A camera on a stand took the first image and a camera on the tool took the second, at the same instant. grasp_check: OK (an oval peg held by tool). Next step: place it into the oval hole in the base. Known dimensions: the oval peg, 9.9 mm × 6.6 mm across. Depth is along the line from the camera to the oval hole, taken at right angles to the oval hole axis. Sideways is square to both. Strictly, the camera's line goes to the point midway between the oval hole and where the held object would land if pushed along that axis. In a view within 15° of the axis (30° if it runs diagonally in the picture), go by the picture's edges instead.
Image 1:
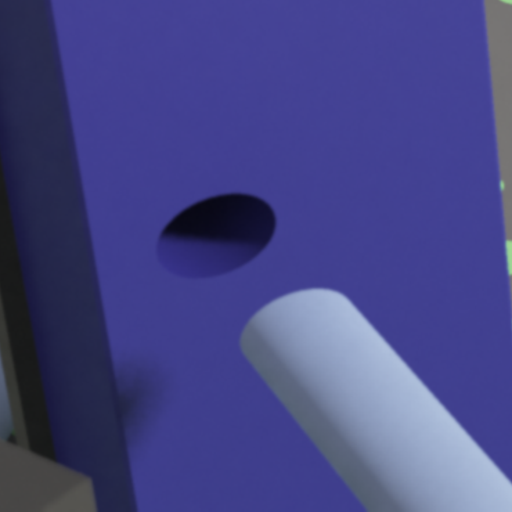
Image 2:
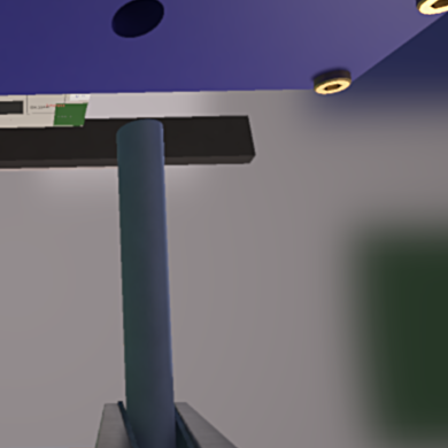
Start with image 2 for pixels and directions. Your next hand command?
It's lined up and straight, so guide it straight in.

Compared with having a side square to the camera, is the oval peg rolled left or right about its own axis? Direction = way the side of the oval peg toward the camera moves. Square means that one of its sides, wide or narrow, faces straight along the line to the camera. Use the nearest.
right
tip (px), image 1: (296, 327)
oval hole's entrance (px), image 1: (216, 236)
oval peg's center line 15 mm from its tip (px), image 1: (369, 414)
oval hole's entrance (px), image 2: (137, 19)
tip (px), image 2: (139, 131)
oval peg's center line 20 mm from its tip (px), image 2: (144, 262)
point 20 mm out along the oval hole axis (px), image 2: (142, 146)
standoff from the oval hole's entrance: 17.6 mm
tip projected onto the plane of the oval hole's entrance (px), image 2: (134, 20)
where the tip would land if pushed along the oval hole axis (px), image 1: (221, 238)
